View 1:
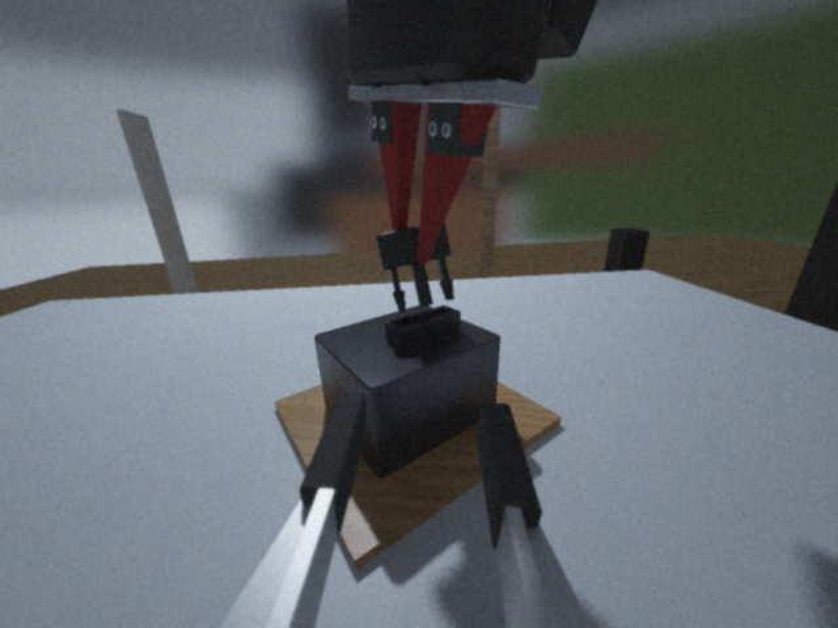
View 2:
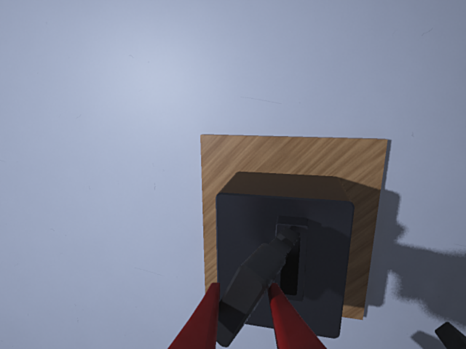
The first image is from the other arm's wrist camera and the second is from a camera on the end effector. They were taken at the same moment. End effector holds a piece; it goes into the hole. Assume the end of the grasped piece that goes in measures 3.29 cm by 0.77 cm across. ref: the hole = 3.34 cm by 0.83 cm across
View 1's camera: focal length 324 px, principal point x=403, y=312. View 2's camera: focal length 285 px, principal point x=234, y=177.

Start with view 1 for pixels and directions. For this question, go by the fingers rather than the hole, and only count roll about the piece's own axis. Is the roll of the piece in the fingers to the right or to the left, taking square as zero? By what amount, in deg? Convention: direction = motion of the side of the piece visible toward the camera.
Left, 25.1°
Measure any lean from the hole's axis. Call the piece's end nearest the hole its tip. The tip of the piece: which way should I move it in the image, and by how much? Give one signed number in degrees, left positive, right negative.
11.0°
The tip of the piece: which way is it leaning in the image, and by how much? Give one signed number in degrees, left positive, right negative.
-11.0°
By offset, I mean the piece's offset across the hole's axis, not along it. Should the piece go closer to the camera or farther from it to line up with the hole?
Closer
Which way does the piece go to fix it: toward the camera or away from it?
Toward the camera, 7.9 mm.
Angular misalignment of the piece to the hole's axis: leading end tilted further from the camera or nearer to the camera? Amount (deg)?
Nearer, 14.2°
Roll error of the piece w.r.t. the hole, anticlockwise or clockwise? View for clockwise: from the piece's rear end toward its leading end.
Clockwise
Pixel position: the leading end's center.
x=426, y=305
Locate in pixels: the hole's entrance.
x=423, y=316
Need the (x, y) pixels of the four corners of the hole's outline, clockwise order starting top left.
x=392, y=322, x=443, y=306, x=453, y=310, x=401, y=327
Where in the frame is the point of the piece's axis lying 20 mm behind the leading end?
x=418, y=268
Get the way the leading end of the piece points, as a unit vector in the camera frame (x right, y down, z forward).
[0.22, 0.97, 0.11]
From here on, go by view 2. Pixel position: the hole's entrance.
x=289, y=264
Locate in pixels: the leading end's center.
x=278, y=254
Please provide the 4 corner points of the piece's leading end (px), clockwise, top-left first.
x=285, y=225, x=300, y=236, x=271, y=281, x=258, y=271
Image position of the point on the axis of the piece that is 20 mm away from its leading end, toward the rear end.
x=259, y=277
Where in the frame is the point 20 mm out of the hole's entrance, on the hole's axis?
x=288, y=290
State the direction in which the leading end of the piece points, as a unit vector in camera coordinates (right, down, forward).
[0.50, -0.23, 0.83]
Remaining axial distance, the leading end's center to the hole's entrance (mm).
3.2 mm
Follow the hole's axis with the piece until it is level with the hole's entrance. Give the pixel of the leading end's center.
x=278, y=251
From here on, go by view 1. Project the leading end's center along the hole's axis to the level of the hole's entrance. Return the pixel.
x=426, y=310
